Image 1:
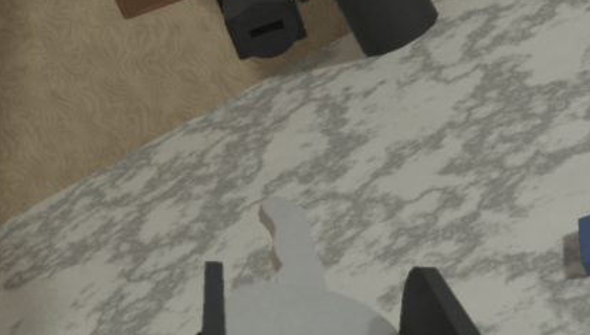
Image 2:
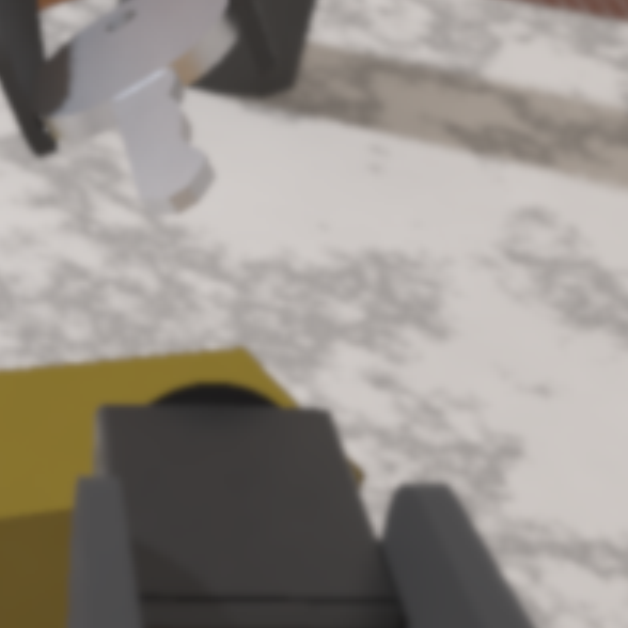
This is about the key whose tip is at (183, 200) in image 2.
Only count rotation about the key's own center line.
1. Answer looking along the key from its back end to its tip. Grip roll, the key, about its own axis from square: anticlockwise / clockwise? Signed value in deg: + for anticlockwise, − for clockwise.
-10.4
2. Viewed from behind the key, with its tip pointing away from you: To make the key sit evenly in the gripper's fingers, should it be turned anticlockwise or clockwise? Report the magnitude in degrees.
10.4° anticlockwise
